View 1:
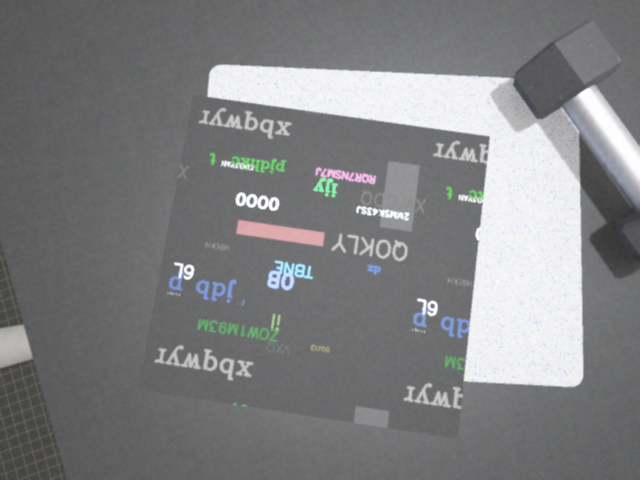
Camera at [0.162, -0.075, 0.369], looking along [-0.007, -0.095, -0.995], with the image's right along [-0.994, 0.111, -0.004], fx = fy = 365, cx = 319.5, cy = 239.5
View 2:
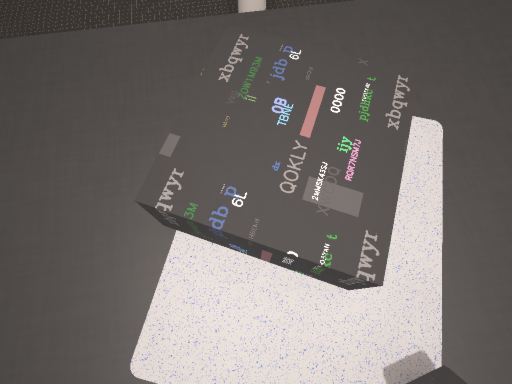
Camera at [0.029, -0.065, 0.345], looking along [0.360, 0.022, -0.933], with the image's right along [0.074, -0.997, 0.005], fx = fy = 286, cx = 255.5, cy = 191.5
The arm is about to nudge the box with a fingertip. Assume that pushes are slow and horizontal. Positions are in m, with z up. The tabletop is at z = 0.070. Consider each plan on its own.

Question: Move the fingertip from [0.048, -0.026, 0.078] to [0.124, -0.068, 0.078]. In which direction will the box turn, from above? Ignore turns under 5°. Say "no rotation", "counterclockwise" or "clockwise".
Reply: no rotation

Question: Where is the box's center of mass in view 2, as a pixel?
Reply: [285, 153]

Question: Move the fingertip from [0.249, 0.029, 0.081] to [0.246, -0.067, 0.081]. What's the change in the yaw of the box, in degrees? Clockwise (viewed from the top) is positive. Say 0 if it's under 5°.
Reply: 20

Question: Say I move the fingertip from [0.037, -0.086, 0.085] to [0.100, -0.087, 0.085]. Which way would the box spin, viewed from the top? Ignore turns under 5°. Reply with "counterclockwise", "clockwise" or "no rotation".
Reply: no rotation

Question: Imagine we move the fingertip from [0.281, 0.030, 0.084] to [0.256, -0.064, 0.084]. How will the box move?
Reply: It slides, and turns clockwise by about 15° (seen from above).

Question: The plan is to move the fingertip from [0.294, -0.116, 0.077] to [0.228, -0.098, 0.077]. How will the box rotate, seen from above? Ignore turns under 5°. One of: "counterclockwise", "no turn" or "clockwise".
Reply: no turn

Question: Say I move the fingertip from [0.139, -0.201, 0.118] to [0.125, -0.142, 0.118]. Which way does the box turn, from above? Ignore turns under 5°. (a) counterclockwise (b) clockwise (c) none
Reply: b

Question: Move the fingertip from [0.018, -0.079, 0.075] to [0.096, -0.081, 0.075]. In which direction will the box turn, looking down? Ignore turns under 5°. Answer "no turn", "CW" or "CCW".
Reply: no turn
